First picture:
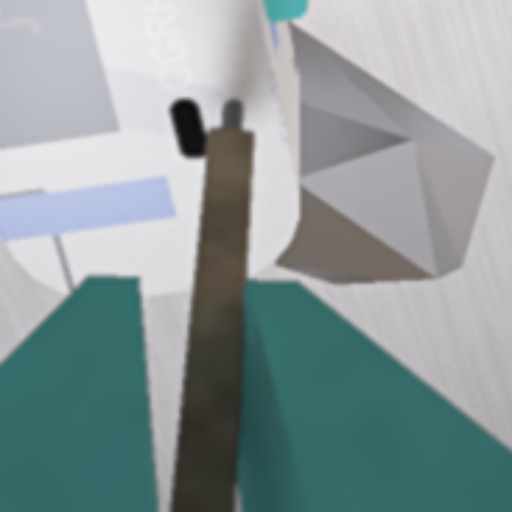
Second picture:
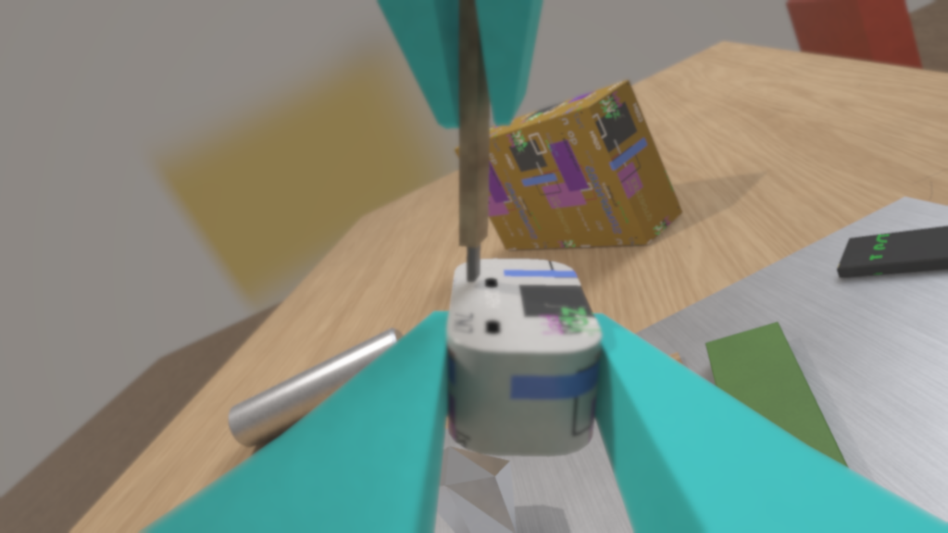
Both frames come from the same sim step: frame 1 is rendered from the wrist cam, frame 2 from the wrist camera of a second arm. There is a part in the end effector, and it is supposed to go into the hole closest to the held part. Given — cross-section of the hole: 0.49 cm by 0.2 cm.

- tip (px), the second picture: (473, 277)
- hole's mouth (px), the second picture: (491, 282)
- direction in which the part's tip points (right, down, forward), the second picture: [-0.01, 0.94, 0.35]
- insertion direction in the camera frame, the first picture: [0.09, -0.52, 0.85]

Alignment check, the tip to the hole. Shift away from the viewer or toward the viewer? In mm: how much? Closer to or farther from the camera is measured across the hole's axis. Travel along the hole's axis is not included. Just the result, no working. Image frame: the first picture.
1.1 mm away

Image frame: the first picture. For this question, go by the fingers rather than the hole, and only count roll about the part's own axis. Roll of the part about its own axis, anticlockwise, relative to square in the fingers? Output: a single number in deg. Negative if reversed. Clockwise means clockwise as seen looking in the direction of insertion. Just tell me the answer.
-1
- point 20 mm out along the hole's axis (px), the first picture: (171, 299)
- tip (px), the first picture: (231, 126)
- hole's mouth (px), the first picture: (189, 129)
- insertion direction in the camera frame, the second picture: [-0.01, 0.95, 0.32]

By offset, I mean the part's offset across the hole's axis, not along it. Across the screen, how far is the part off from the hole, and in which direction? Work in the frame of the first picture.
2.9 mm to the right

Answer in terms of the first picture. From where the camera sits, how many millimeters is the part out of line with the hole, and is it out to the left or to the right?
2.9 mm, to the right
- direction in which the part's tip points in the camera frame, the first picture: [0.10, -0.49, 0.87]
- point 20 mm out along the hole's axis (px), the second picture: (493, 166)

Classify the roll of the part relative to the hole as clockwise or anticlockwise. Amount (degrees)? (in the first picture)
16° clockwise
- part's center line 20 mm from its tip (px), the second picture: (474, 161)
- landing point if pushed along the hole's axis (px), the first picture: (232, 119)
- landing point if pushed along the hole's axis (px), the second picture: (473, 283)

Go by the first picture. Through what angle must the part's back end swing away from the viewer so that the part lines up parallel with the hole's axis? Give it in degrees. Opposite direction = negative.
2

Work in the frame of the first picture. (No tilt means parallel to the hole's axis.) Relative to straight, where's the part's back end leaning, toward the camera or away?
It's leaning toward the camera.
